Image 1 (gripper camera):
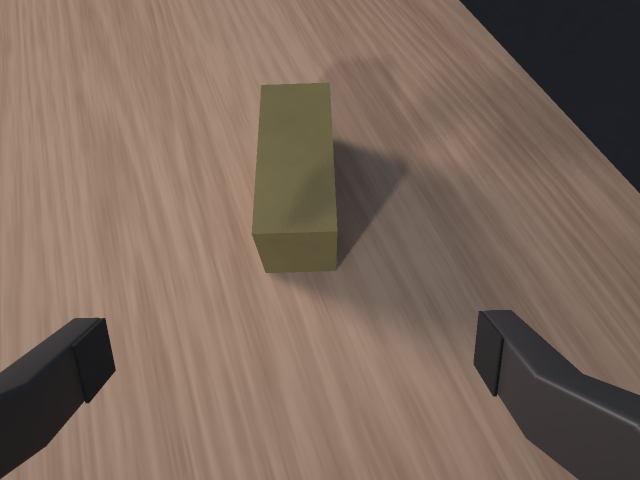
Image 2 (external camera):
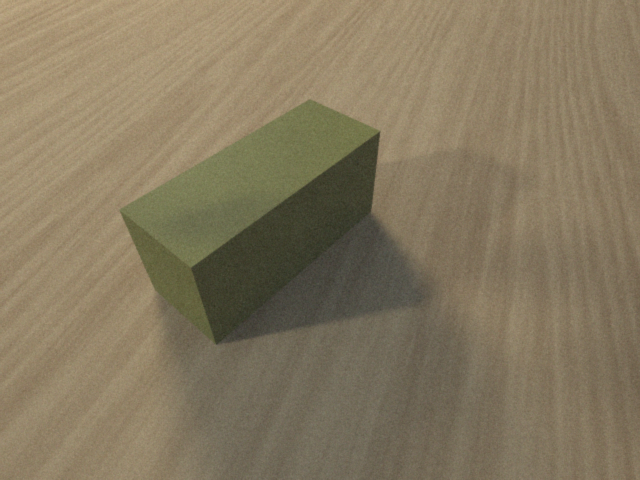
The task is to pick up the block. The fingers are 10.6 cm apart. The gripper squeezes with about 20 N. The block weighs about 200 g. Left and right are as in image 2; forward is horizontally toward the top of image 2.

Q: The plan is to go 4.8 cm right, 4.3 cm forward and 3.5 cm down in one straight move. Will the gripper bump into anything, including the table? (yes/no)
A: no
